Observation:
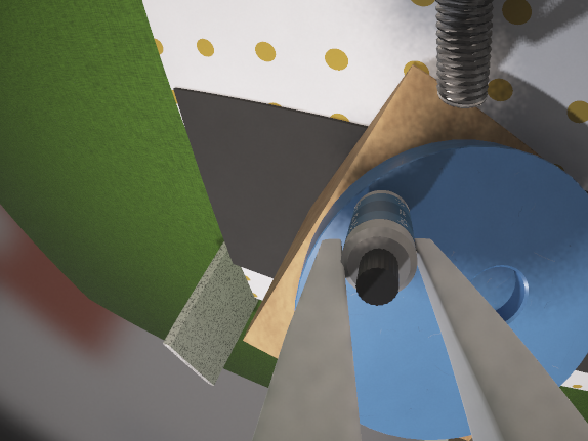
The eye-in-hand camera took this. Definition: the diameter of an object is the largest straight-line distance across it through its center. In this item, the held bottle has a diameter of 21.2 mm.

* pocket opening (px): [495, 299]
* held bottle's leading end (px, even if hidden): [381, 216]
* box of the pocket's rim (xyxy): [463, 268, 525, 328]
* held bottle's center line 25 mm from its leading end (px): [380, 241]
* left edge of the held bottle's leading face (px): [358, 215]
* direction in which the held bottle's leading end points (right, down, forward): [0.16, -0.31, 0.94]
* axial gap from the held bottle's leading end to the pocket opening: 2.6 mm
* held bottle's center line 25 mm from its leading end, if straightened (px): [388, 238]
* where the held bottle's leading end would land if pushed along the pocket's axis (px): [381, 214]
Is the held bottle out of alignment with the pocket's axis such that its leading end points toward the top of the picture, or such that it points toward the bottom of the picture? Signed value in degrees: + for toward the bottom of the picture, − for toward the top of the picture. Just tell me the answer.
-2
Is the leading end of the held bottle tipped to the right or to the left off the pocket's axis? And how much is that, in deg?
6° right
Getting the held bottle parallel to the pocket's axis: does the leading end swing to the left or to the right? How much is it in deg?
6° left
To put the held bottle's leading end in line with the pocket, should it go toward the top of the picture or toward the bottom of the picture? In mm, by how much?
36.9 mm down
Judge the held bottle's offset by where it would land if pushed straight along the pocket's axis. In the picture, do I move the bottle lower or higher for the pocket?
Move it lower in the picture.
